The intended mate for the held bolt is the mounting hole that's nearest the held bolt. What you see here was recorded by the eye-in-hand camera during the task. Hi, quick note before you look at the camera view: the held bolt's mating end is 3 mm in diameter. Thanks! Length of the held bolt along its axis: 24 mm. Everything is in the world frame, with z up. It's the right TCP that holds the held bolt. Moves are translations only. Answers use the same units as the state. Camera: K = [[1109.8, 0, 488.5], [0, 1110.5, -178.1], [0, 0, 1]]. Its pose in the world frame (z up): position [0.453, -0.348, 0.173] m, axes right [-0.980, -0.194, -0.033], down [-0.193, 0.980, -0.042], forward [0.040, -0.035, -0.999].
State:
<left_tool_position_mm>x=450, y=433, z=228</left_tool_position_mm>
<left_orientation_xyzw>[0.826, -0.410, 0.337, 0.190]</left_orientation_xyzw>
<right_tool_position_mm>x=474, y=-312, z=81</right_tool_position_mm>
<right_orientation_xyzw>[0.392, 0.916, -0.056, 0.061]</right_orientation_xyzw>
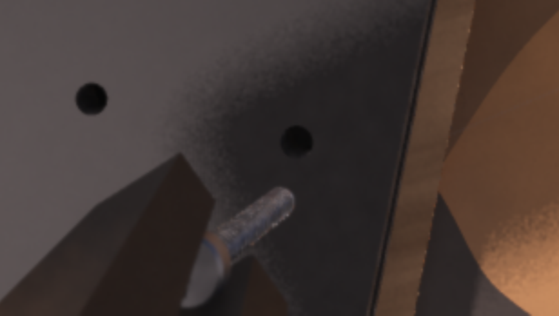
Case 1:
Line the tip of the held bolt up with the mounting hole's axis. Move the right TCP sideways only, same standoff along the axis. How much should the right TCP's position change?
x=5, y=4, z=0
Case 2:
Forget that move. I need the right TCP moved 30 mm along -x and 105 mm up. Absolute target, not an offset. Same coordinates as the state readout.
x=444, y=-312, z=186
